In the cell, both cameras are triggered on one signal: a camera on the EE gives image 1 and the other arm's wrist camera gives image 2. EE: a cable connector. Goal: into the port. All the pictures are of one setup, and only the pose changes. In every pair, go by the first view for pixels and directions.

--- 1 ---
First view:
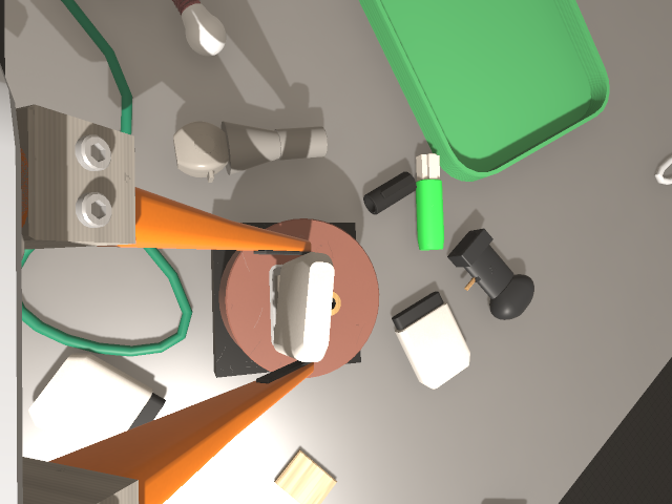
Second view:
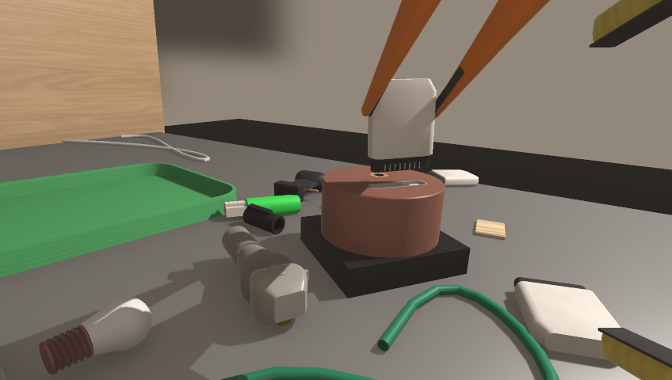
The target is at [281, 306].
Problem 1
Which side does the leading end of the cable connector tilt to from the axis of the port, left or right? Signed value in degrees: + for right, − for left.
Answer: 0

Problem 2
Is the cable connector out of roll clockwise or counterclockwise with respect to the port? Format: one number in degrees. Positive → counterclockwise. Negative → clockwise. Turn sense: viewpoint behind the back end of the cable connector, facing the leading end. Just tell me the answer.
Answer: -8

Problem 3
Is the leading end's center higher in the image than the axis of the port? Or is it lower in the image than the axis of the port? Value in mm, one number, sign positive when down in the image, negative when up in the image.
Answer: 0

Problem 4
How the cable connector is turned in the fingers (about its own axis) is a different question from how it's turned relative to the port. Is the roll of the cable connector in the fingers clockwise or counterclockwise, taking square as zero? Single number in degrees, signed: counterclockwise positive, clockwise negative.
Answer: -8
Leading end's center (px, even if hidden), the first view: [285, 307]
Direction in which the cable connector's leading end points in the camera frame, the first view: [-0.33, 0.12, 0.94]

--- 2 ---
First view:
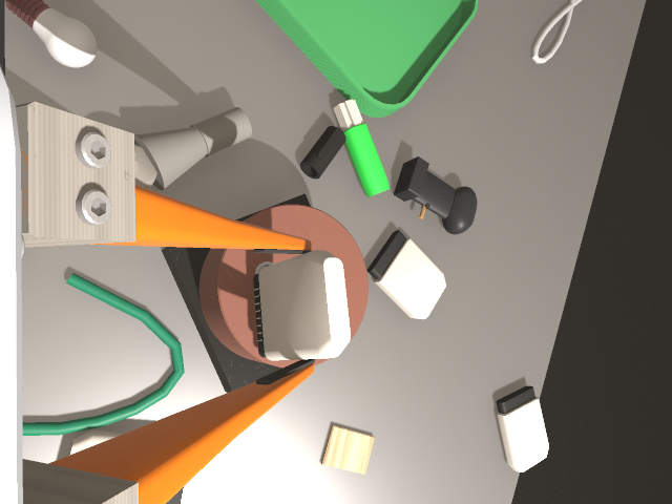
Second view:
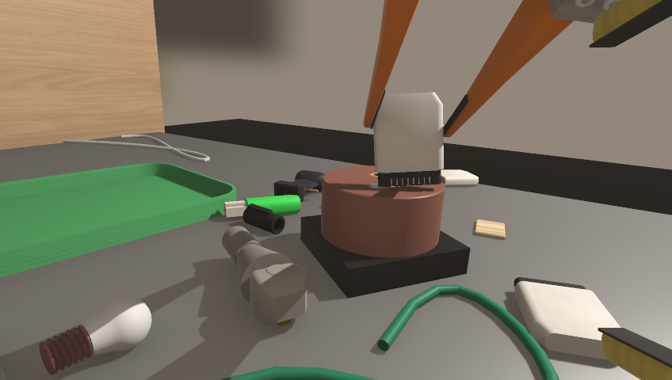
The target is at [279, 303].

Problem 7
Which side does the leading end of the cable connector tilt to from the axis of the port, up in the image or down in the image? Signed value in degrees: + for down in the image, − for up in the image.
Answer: +5

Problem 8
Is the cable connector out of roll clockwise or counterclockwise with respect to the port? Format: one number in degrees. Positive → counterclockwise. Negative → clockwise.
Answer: -22

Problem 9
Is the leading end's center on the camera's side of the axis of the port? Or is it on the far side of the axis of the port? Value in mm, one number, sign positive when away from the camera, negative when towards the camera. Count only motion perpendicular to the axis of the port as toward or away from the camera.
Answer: -8

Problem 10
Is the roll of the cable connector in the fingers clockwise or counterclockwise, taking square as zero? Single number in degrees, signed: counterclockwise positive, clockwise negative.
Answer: -2
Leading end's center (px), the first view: [262, 314]
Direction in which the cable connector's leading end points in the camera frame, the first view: [-0.63, 0.20, 0.75]
